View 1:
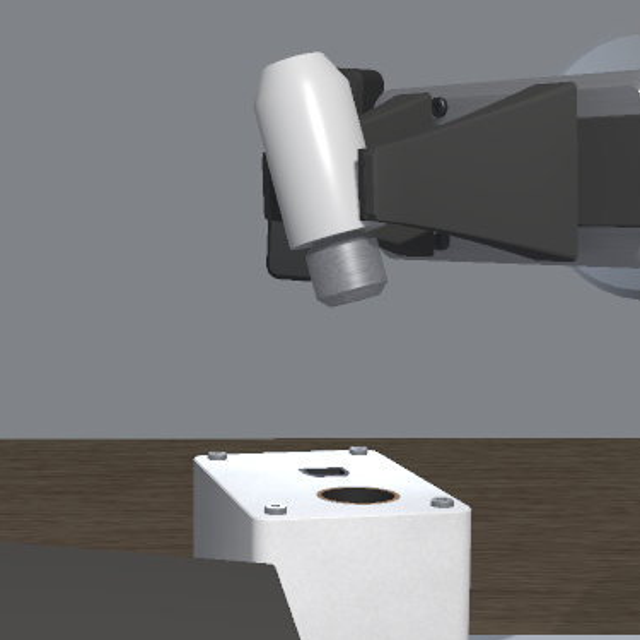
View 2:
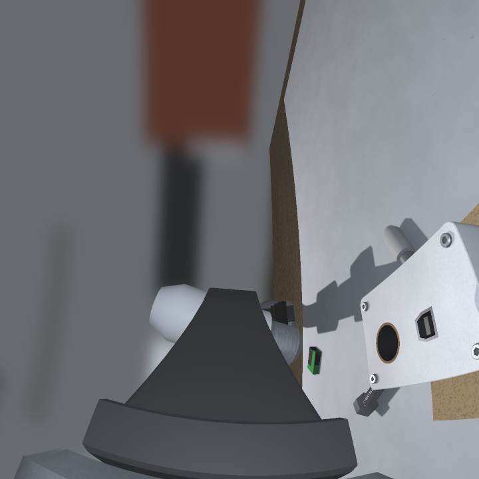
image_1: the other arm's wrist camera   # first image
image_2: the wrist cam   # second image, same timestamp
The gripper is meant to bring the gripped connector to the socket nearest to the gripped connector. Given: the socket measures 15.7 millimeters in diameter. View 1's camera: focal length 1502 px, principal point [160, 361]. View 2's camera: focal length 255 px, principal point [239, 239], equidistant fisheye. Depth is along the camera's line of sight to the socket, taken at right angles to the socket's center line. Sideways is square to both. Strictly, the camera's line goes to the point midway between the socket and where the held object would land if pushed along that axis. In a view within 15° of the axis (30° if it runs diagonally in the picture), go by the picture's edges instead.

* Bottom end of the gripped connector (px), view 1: [354, 301]
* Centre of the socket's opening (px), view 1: [358, 495]
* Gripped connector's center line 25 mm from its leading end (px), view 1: [324, 186]
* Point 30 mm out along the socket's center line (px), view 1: [359, 355]
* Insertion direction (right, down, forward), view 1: [0.00, 0.99, 0.12]
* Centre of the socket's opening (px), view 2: [387, 343]
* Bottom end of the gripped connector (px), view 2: [295, 348]
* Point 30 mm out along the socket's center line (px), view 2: [323, 349]
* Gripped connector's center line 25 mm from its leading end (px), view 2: [230, 330]
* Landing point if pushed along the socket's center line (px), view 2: [388, 340]
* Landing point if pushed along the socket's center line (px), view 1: [352, 494]
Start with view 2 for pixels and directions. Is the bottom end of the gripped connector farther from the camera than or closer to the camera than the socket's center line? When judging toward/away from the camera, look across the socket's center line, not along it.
Closer
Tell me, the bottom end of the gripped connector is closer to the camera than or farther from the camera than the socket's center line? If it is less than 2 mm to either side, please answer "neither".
neither
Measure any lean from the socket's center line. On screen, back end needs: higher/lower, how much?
Lower, 14°
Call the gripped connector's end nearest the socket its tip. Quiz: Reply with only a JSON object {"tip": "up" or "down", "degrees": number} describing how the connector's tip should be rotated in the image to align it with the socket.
{"tip": "up", "degrees": 14}
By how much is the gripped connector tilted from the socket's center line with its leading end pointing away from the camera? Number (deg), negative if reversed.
+8
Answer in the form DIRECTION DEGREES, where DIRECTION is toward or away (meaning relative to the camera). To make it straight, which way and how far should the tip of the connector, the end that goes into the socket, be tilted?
toward 8
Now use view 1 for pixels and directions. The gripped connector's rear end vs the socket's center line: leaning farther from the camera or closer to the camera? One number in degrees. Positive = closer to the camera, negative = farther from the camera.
-6
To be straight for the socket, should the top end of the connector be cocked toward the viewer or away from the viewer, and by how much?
Toward the viewer, 6°
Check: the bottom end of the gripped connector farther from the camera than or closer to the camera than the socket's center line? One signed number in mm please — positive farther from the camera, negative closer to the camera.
+1
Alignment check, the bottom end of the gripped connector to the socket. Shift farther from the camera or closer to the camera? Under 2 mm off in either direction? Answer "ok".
ok
